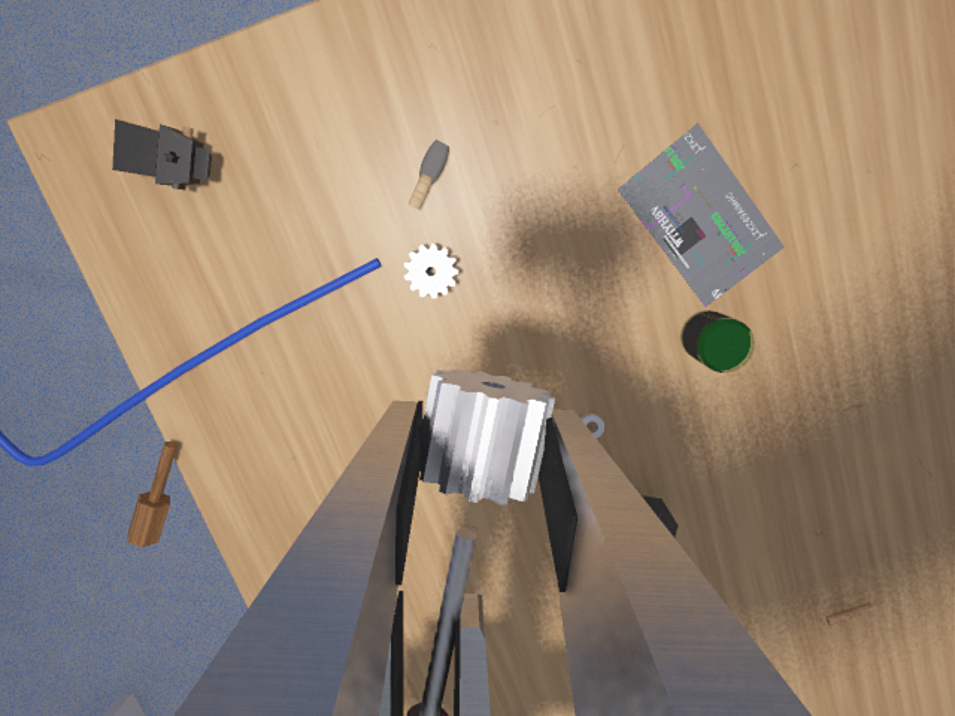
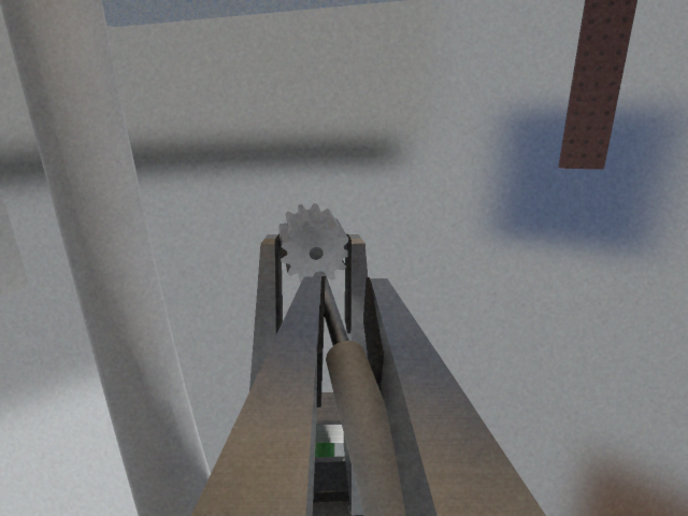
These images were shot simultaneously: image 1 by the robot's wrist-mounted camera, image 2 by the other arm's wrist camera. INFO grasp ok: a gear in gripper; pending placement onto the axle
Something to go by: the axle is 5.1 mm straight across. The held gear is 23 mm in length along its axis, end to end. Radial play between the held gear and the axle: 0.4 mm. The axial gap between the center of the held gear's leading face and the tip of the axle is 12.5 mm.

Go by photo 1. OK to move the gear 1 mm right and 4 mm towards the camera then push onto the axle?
Yes. It's already straight, so go ahead.
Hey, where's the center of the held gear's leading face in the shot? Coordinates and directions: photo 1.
[474, 477]
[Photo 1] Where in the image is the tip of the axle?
[466, 534]
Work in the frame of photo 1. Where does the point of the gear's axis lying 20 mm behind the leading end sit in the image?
[490, 397]
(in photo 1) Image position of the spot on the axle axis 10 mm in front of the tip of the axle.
[474, 494]
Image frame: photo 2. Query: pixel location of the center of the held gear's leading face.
[316, 253]
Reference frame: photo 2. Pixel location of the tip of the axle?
[319, 277]
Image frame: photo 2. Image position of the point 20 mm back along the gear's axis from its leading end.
[310, 235]
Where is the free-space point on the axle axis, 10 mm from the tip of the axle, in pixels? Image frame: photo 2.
[316, 266]
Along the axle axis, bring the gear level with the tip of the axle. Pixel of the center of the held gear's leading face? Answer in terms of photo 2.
[320, 266]
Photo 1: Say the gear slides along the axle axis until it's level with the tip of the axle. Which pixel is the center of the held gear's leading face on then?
[464, 525]
